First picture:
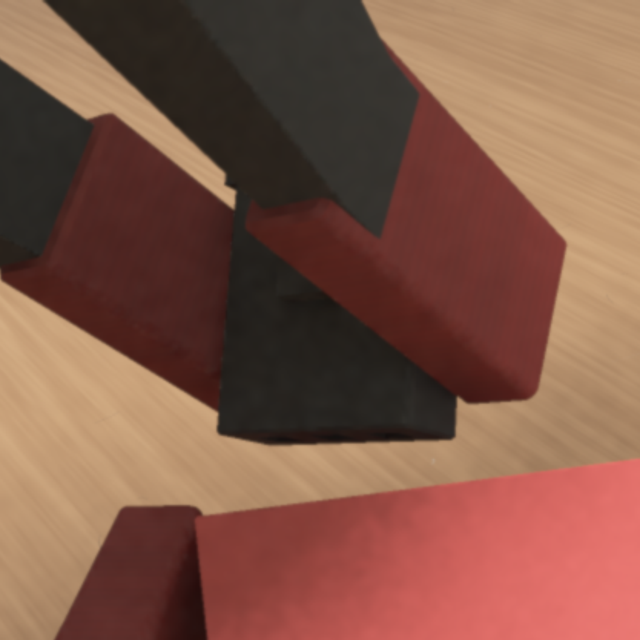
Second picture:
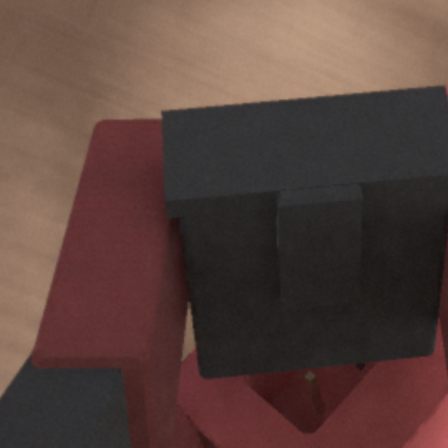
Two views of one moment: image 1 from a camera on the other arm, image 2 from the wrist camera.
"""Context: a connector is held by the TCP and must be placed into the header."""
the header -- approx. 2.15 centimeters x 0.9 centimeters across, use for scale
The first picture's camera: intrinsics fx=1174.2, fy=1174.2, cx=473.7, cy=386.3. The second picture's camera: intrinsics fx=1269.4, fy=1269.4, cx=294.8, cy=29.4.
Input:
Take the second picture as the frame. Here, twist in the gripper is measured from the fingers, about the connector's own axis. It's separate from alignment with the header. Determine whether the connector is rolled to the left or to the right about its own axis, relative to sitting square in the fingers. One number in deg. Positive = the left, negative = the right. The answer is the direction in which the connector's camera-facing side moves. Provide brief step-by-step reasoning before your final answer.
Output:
Across its leading end, its midline runs from (196, 339) to (427, 316)
Square in the fingers, that would run from (196, 329) to (429, 327)
So it's rolled about 6° to the right
Answer: -6
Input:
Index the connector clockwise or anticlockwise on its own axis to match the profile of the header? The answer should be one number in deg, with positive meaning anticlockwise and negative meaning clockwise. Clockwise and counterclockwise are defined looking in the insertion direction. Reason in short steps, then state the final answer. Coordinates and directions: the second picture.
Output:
Across its leading end, its midline runs from (196, 339) to (427, 316)
Matched to the header, that would run from (229, 405) to (388, 257)
So it's rolled about 40° clockwise
Answer: 40
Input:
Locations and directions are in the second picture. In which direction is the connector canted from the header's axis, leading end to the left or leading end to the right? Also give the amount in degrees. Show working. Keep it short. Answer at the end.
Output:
Leading end at (312, 328)
20 mm back along its center line: (311, 188)
If it were straight, that would be at (281, 220)
The difference has a component of 36.9 px to the right
At about 12.72 px/mm, that's 36.9 / 12.72 = 2.9 mm
Its rear end leans asin(2.9 / 20) = 8° that way, so its leading end points to the left
Answer: 8° left
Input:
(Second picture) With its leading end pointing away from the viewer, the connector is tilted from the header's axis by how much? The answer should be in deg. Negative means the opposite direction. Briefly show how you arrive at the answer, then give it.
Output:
Leading end at (312, 328)
20 mm back along its center line: (311, 188)
If it were straight, that would be at (281, 220)
The difference has a component of 25.2 px away from the viewer
At about 11.03 px/mm, that's 25.2 / 11.03 = 2.3 mm
Its rear end leans asin(2.3 / 20) = 7° that way, so its leading end points toward the viewer
Answer: -7
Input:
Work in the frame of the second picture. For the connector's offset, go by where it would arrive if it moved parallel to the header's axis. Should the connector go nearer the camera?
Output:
No
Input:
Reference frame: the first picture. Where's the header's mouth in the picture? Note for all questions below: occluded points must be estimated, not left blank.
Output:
(388, 497)
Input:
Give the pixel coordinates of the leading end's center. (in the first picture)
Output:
(333, 437)
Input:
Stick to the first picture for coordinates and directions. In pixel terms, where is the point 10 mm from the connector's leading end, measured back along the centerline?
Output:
(340, 328)
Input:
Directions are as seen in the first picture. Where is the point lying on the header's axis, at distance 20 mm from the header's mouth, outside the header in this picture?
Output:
(360, 281)
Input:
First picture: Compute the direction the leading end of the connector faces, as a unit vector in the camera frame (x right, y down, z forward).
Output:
[-0.04, 0.98, -0.18]
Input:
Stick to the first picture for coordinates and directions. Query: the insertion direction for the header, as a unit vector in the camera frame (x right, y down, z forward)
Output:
[0.14, 0.98, -0.13]
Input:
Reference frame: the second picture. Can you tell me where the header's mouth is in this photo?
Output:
(350, 323)
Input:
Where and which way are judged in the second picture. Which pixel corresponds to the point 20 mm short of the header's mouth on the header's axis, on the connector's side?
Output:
(326, 221)
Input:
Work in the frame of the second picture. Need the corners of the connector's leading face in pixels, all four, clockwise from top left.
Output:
(194, 300), (419, 277), (436, 357), (199, 382)
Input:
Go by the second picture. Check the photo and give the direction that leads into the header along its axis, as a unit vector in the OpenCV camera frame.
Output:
[0.13, 0.61, 0.78]
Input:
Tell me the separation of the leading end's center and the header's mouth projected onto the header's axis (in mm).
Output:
6.0
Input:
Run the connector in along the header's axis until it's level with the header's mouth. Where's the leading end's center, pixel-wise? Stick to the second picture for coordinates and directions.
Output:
(320, 354)
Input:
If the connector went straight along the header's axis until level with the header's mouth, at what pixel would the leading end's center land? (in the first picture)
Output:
(342, 503)
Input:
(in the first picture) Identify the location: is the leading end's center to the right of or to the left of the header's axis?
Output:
Left
